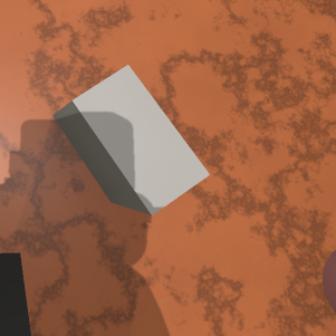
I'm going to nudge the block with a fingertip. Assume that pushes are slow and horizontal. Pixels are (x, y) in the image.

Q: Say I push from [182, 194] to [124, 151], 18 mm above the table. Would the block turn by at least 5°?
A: No
